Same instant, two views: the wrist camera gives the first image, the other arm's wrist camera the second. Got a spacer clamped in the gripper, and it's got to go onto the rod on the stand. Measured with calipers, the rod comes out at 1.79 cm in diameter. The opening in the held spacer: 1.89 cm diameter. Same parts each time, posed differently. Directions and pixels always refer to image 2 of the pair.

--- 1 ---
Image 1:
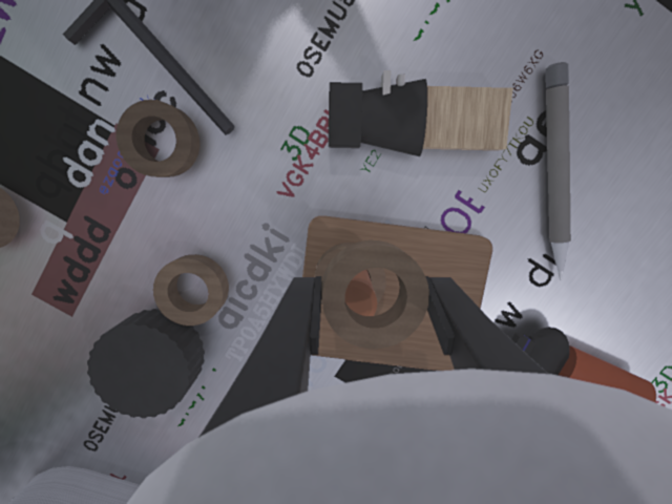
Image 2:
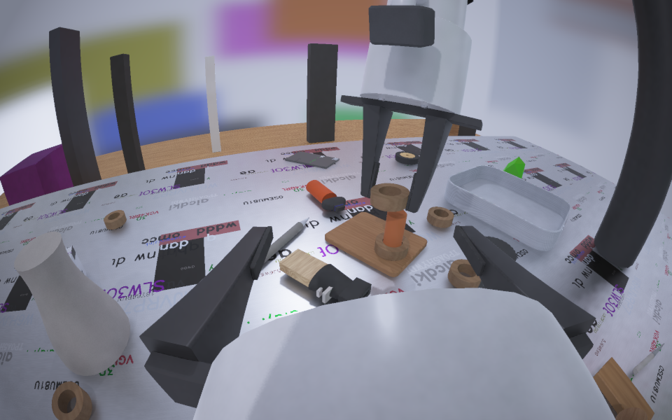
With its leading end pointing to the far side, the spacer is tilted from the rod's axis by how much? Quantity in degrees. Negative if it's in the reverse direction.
0
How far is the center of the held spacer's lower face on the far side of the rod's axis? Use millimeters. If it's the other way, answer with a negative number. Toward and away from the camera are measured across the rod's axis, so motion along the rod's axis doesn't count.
-7.4
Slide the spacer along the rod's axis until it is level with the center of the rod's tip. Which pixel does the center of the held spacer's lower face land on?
[387, 214]

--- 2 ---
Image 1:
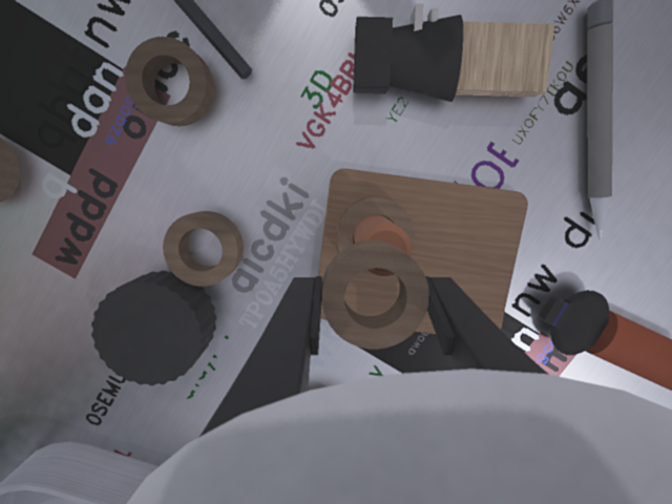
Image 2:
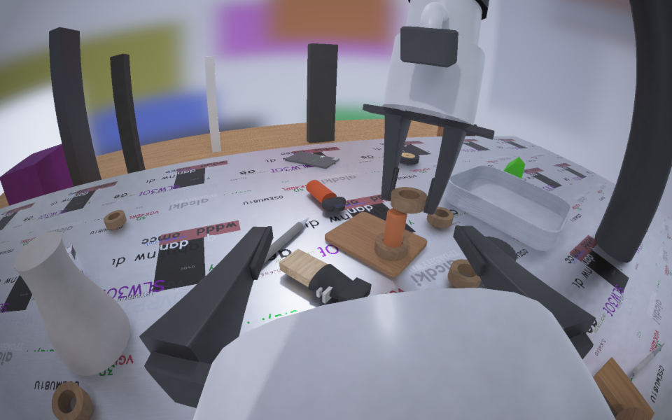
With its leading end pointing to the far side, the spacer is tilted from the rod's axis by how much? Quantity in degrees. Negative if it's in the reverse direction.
-1
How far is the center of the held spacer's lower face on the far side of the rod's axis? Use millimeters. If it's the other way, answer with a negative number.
9.9
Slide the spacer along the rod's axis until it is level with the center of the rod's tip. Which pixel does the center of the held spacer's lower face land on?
[407, 207]

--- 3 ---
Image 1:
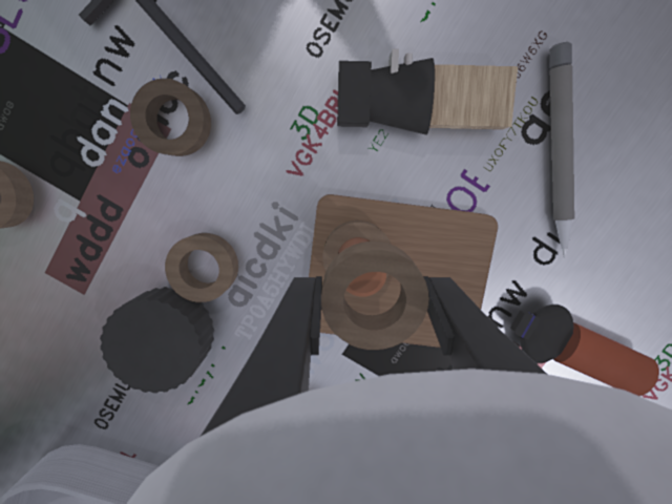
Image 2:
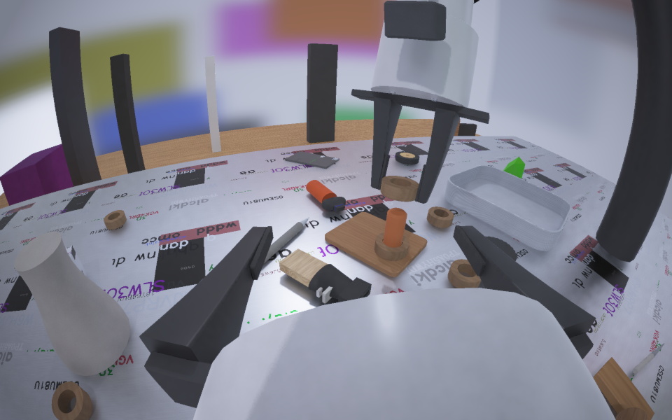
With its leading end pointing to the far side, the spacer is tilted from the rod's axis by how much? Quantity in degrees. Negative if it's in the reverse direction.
-4
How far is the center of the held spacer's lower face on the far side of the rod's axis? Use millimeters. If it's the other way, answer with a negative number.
1.0
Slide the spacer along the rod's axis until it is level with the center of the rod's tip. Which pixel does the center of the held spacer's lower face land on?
[396, 210]

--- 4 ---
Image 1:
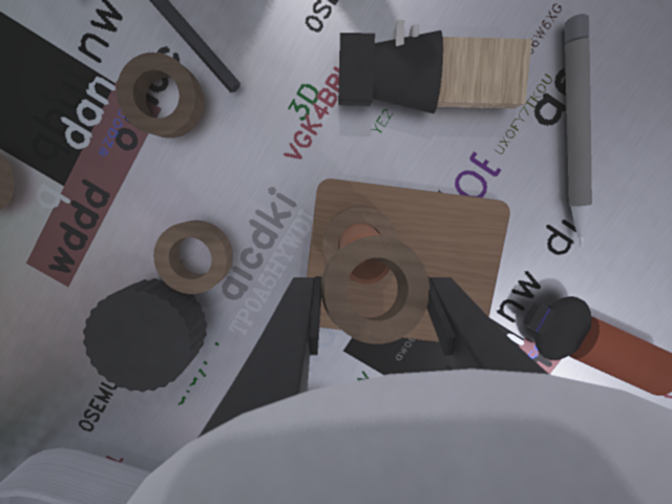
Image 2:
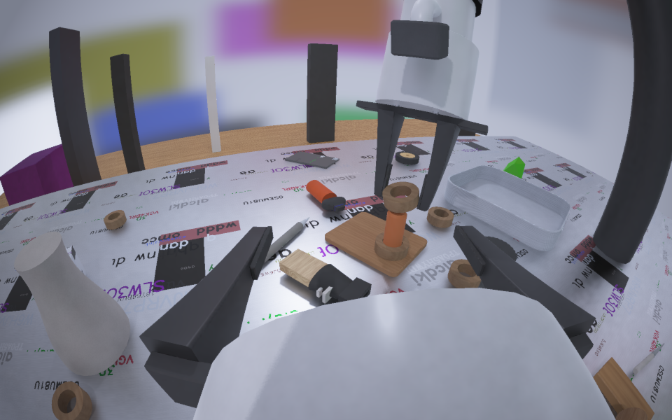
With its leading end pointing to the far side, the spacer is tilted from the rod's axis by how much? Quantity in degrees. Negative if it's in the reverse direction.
11
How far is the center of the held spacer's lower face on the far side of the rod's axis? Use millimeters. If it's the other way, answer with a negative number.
8.0
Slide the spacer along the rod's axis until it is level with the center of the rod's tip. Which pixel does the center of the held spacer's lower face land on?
[400, 207]
